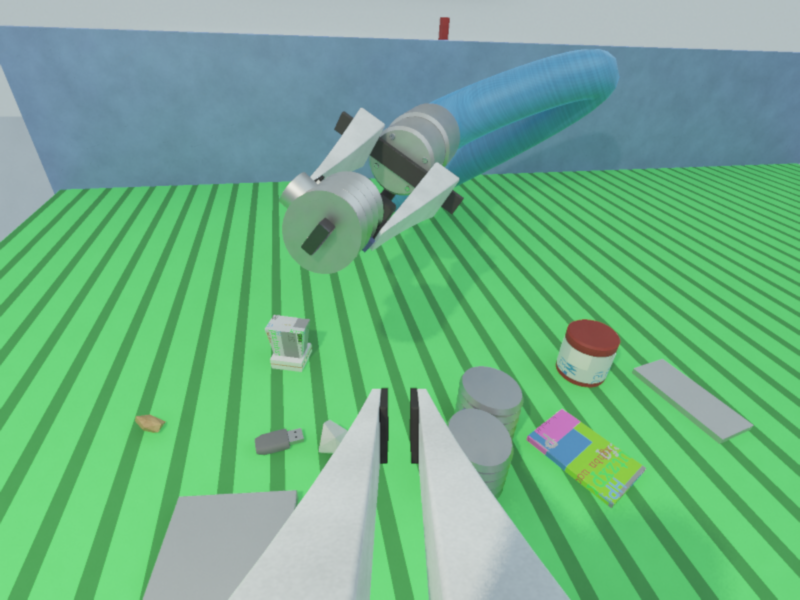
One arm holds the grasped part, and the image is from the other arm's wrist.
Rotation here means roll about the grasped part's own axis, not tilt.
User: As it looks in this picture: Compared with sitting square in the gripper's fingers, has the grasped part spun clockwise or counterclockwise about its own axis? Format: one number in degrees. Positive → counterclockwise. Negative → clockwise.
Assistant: -8
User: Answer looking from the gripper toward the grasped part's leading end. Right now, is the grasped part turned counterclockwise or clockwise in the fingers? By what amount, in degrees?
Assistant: counterclockwise, 8°
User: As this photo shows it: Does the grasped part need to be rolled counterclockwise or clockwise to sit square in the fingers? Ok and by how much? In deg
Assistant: counterclockwise, 8°
